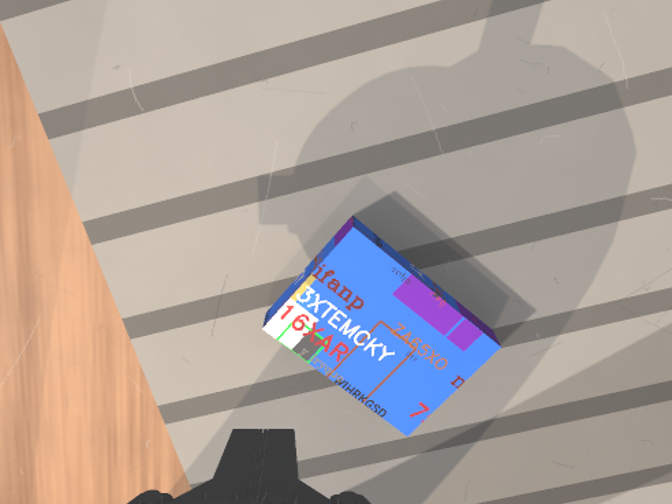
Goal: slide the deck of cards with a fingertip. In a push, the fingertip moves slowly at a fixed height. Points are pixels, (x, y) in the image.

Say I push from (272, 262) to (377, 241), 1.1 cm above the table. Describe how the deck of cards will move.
It slides, and turns clockwise by about 30° (seen from above).
